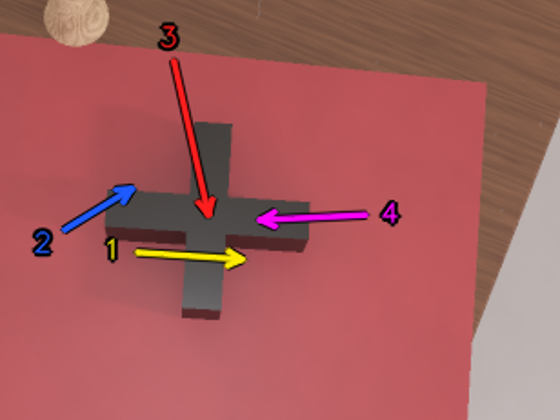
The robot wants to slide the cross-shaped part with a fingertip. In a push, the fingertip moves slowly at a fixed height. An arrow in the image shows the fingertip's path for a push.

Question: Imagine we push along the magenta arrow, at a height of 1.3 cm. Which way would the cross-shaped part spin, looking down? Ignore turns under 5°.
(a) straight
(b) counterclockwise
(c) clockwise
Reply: a
